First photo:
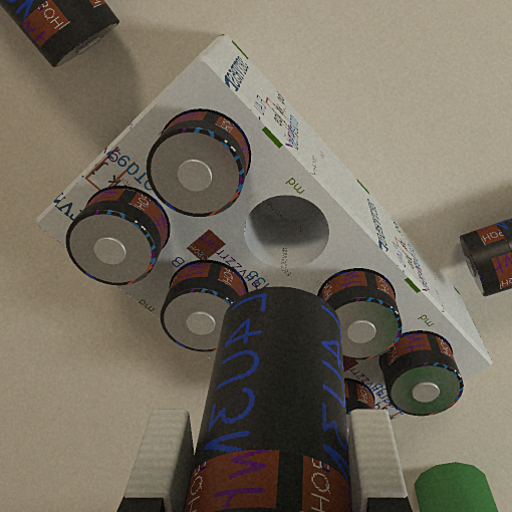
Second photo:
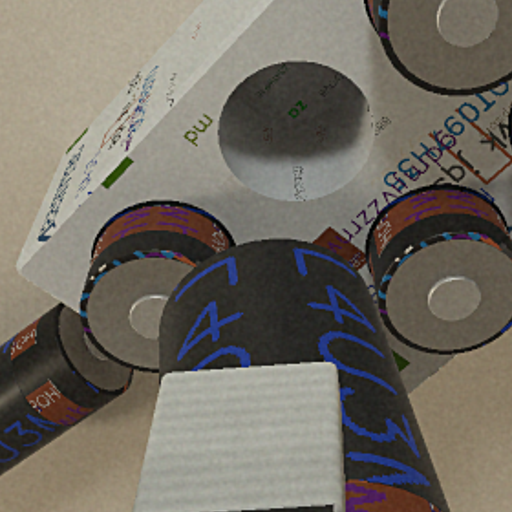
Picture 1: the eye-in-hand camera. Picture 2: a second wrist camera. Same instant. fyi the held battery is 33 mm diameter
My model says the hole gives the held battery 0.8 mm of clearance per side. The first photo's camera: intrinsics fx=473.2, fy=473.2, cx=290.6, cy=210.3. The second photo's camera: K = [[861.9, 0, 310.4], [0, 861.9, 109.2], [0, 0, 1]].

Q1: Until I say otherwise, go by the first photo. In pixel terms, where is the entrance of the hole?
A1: (286, 233)
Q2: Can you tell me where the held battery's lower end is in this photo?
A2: (281, 329)
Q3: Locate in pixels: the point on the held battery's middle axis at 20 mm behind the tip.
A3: (277, 392)
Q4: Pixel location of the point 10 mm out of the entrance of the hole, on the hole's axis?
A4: (286, 246)
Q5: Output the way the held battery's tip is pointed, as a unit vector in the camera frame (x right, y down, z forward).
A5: [0.04, -0.56, 0.83]
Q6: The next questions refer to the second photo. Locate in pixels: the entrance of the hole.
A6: (296, 133)
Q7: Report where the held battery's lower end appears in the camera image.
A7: (268, 327)
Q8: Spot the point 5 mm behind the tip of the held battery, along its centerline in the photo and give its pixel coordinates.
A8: (272, 349)
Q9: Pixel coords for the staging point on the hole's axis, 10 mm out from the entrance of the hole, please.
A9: (298, 155)
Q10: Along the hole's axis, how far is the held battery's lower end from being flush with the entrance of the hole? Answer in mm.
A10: 64 mm
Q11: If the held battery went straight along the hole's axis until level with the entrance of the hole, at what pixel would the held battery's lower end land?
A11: (265, 136)
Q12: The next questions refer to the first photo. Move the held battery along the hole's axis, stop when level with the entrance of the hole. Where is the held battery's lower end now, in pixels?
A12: (286, 218)
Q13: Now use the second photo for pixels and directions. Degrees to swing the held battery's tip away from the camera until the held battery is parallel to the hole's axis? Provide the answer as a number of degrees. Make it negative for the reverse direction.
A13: +1
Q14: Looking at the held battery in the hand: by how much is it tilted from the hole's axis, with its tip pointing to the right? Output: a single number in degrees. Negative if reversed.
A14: -6
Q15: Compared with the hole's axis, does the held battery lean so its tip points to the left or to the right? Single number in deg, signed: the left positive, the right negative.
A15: +6
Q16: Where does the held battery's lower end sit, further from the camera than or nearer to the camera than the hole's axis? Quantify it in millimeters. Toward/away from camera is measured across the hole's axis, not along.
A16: 0 mm
